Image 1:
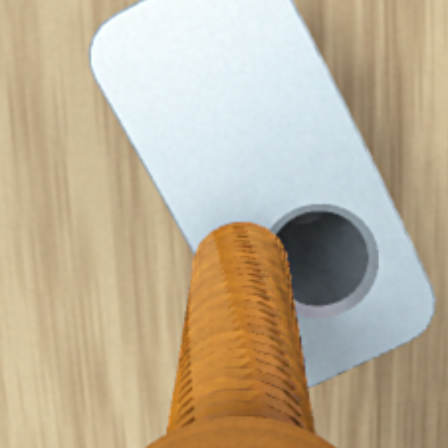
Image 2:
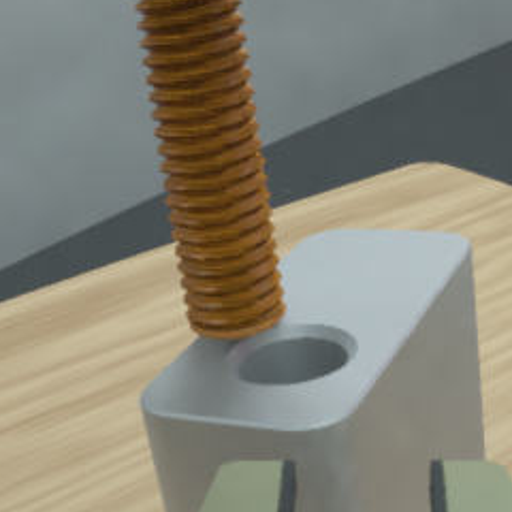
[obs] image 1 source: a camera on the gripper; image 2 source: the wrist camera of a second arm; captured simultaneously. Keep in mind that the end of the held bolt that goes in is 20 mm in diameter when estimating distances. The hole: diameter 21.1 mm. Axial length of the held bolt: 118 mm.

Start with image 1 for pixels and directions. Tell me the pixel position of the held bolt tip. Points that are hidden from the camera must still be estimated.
(240, 266)
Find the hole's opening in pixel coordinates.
(319, 261)
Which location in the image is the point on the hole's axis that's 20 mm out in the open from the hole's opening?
(327, 293)
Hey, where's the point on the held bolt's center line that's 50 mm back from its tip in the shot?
(240, 361)
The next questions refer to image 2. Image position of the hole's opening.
(291, 353)
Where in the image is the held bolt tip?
(237, 319)
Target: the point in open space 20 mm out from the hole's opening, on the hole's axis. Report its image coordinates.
(276, 253)
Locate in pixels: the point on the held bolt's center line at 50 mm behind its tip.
(197, 70)
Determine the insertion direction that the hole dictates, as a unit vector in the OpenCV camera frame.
[0.11, 0.90, 0.42]
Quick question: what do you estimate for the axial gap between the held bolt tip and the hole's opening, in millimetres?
2.6 mm
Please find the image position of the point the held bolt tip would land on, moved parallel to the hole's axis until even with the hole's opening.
(239, 330)
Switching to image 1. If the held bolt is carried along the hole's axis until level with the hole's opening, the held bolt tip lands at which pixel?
(240, 262)
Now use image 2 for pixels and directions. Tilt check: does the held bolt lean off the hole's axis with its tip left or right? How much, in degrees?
0 degrees
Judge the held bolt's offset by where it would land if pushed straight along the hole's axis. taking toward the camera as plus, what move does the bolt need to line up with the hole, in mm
+13.6 mm
